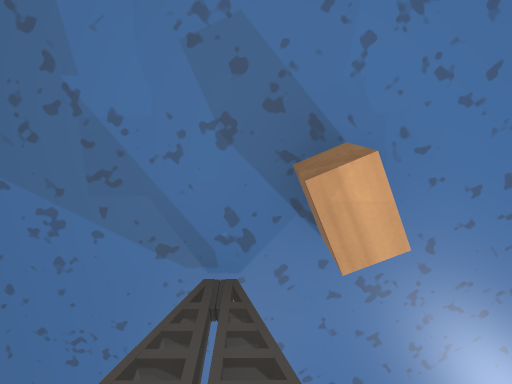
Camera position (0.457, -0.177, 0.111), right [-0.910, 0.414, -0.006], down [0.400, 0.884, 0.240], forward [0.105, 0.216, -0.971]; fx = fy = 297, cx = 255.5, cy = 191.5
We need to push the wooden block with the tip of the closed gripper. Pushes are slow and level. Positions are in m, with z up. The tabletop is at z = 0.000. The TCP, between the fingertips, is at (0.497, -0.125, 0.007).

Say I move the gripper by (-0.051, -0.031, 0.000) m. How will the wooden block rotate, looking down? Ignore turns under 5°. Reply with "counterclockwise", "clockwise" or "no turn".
clockwise

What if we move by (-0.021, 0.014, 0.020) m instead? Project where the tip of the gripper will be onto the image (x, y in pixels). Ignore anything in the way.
(288, 329)

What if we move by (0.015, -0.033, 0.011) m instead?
(133, 239)

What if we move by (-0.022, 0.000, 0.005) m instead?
(272, 271)
